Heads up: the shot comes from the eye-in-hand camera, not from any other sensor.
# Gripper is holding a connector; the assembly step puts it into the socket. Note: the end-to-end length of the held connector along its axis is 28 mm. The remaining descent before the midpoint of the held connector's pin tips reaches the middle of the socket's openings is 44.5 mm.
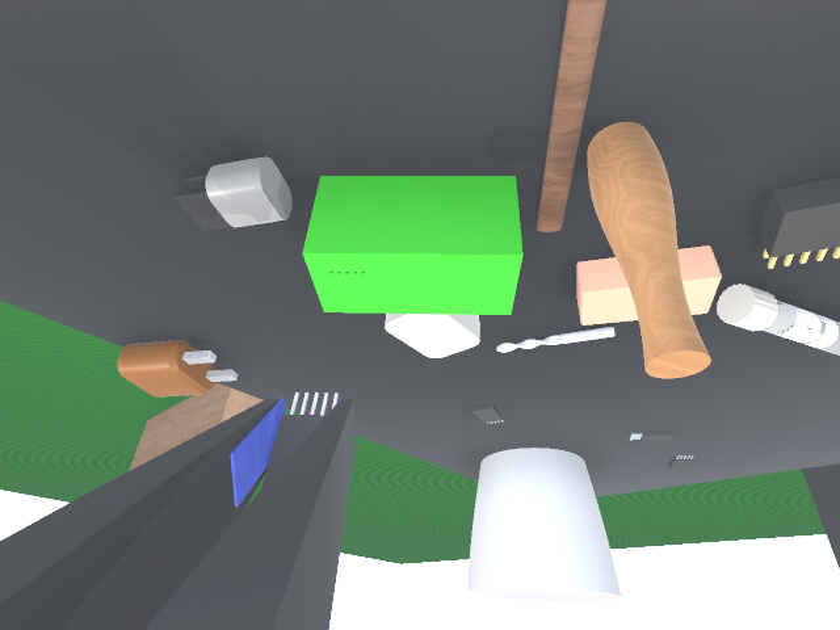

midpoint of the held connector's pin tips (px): [317, 393]
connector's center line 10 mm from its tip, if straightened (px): [310, 431]
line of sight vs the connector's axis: 57°
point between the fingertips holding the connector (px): [313, 418]
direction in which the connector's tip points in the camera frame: [0.04, -0.72, 0.69]
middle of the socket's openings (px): [347, 272]
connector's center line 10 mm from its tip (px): [309, 427]

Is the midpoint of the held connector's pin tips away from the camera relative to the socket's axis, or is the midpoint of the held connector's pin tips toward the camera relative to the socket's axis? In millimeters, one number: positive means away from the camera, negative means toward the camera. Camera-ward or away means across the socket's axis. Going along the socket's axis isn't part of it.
-6

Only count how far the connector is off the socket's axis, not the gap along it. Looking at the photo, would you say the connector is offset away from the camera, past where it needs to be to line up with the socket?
No

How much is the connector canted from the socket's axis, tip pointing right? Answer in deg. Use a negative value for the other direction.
2
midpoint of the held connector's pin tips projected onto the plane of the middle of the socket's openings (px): [340, 259]

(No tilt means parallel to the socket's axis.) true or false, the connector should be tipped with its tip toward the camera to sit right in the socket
true

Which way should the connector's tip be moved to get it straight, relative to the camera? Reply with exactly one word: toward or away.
toward
